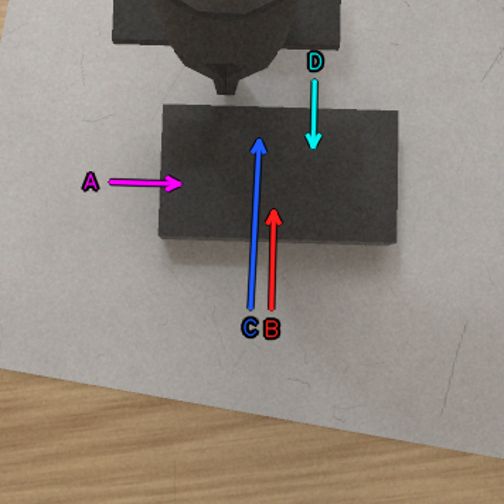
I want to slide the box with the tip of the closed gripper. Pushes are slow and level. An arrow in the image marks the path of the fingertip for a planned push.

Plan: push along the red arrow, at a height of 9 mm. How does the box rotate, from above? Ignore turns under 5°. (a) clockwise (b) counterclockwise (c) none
c
